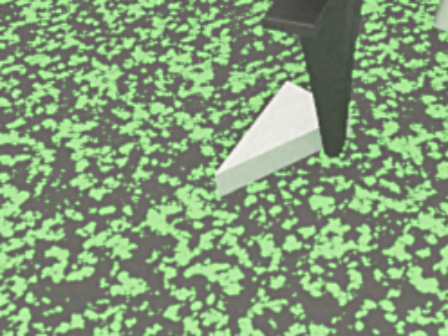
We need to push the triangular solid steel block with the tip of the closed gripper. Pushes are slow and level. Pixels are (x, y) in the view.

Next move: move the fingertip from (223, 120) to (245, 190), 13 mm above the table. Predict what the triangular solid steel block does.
It slides, and turns counterclockwise by about 20° (seen from above).
